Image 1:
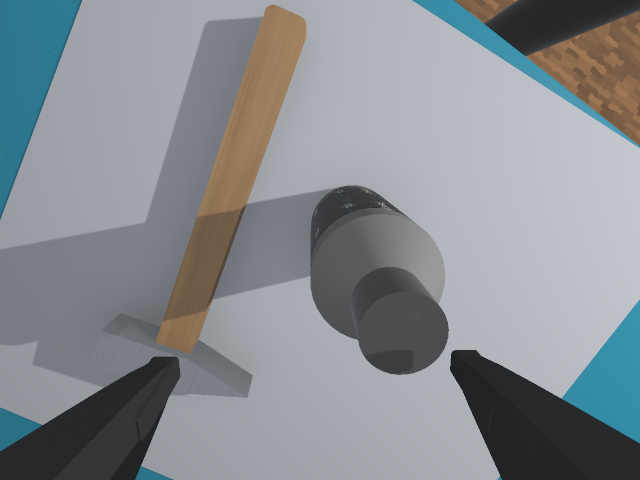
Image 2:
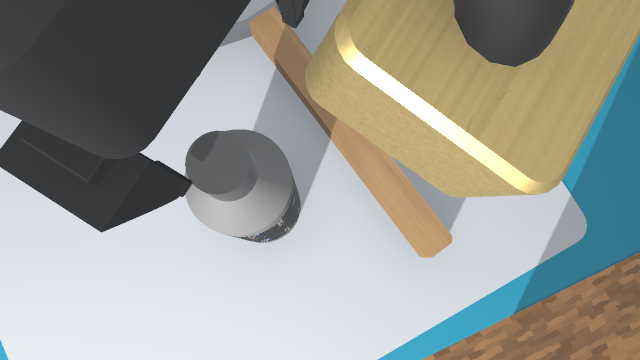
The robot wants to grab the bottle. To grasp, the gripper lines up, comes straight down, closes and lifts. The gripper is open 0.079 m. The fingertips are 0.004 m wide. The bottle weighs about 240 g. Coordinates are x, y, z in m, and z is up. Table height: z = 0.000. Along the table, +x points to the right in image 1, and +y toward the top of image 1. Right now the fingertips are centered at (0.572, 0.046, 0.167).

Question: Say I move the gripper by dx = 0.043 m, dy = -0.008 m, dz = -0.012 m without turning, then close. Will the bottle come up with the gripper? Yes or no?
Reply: No
